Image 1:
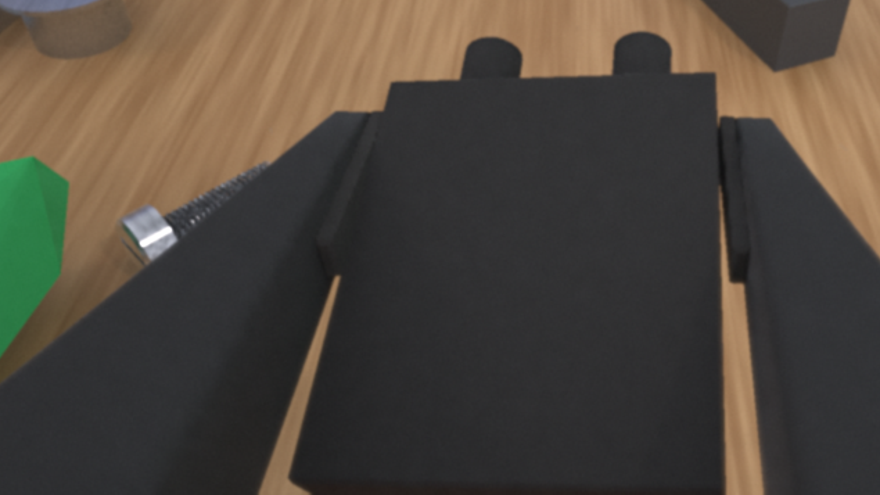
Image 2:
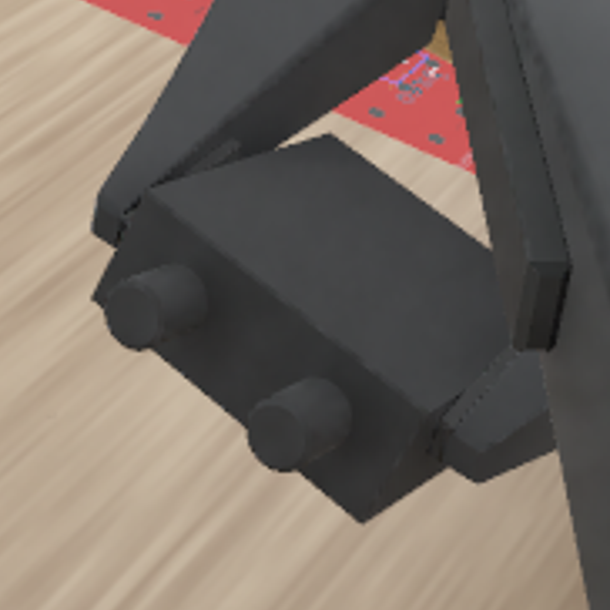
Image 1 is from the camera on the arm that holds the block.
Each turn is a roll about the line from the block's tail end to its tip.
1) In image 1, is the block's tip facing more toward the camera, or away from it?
away
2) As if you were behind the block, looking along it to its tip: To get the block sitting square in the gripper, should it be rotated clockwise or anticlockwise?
clockwise
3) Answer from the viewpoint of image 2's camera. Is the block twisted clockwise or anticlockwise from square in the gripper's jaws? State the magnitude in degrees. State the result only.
6° clockwise
